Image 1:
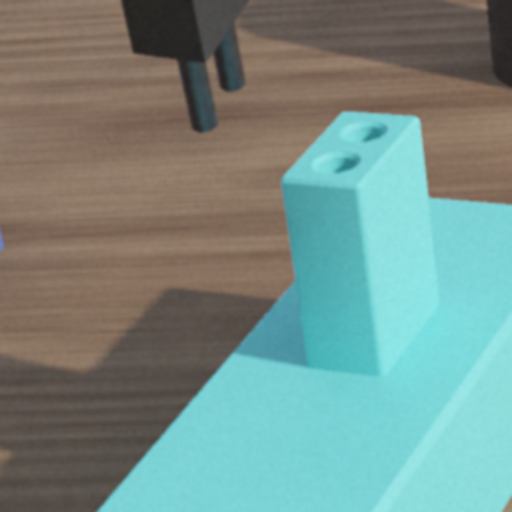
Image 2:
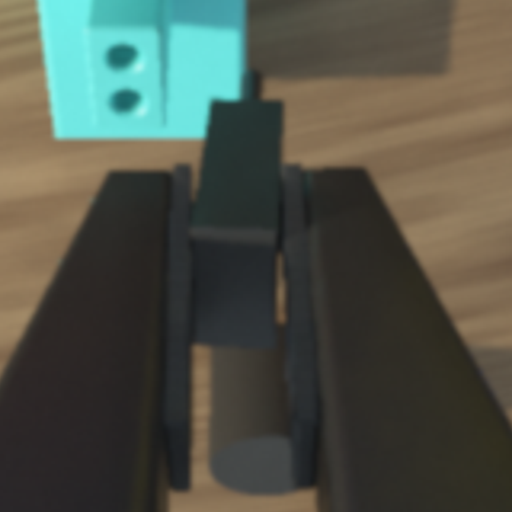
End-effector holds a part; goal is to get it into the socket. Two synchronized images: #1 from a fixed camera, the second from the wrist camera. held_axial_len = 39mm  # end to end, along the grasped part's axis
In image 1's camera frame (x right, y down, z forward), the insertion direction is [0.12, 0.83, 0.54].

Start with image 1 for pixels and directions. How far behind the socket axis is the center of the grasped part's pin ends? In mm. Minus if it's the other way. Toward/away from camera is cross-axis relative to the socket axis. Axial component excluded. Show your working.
Image 1: tip at (218, 104), socket at (350, 146)
Image 2: tip at (252, 105), socket at (125, 81)
Let g be the gap along the axis, d the offset away from image 1's camera, and s the offset to the right in image 1
s ≈ -14.2 mm
In image 1 it looks 6.8 mm out along the axis: 0.91 g + 0.42 d + 0.01 s = 6.8
In image 2 it looks 16.8 mm across the axis (right is positive): 0.58 d - 0.82 s = 16.8
Solving: g = 3.5 mm, d = 8.9 mm
=> 8.9

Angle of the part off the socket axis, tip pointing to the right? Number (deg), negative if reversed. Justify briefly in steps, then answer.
Tip at (218, 104)
10 mm back along its center line: (204, 32)
If it were straight, that would be at (205, 23)
The difference has a component of 2.6 px to the left
At about 8.82 px/mm, that's 2.6 / 8.82 = 0.3 mm
Its back end leans asin(0.3 / 10) = 2° that way, so its tip points to the right
=> 2

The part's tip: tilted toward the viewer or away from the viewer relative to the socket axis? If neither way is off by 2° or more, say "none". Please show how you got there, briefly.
If it were straight, the part would be seen about 66° from end-on
It's seen about 55° from end-on
Its back end leans 66 - 55 = 11° toward the viewer, so its tip points away from the viewer
=> away

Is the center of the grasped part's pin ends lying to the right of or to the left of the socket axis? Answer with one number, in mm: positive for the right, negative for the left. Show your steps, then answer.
Tip at (218, 104), socket at (350, 146)
Gap along the axis ≈ 3.6 mm
Pushed straight in, it lands at (223, 132)
Its miss has a component of 123.7 px to the left
Scale that way ≈ 8.68 px/mm
Offset = 123.7 / 8.68 = 14.3 mm
=> -14.3

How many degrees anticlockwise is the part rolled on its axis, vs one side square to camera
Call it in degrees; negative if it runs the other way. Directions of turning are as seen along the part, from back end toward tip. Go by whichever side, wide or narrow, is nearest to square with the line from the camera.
-31
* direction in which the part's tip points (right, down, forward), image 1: [0.13, 0.70, 0.70]
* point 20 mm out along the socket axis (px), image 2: (116, 188)
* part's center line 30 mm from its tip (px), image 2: (238, 244)
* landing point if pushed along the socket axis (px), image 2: (251, 87)

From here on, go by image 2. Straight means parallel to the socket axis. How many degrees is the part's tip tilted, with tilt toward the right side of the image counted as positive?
4°

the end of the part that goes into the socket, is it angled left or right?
right
